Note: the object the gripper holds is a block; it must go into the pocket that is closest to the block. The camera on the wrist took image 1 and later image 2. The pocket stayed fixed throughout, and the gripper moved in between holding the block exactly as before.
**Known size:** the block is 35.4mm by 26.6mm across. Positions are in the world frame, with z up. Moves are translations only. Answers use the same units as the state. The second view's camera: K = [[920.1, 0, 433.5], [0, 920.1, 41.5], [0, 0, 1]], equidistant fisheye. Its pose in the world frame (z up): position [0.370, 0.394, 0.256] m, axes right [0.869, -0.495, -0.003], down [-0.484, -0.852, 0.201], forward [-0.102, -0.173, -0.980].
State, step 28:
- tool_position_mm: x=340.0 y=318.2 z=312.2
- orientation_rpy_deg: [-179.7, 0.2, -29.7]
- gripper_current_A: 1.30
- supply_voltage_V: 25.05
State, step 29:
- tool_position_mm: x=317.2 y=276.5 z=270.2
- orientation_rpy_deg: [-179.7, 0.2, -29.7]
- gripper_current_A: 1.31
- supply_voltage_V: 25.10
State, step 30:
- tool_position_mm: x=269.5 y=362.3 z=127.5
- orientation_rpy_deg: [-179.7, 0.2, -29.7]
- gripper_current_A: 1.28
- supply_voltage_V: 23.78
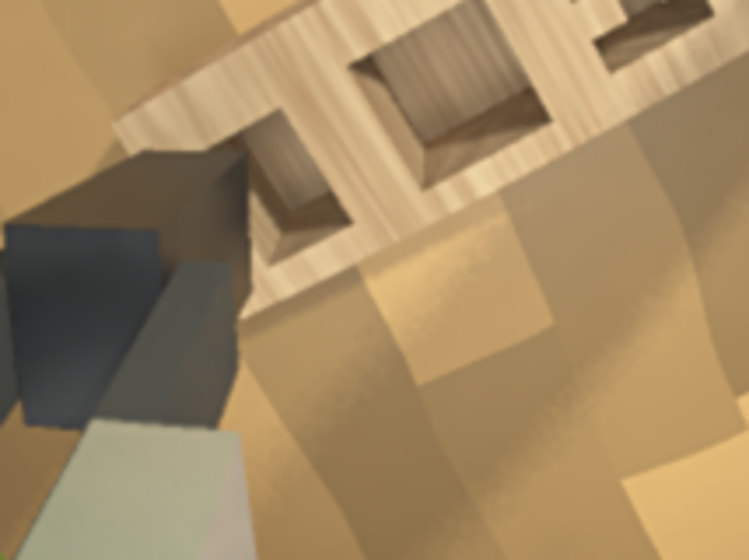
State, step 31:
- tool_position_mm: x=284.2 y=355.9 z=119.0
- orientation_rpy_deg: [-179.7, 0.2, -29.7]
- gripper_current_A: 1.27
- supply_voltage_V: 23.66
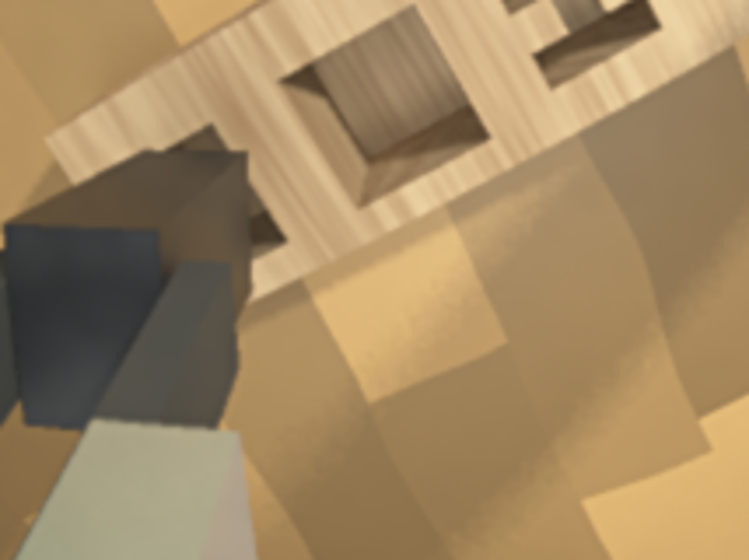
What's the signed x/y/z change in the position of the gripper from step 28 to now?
x=-55.8 y=37.7 z=-193.2
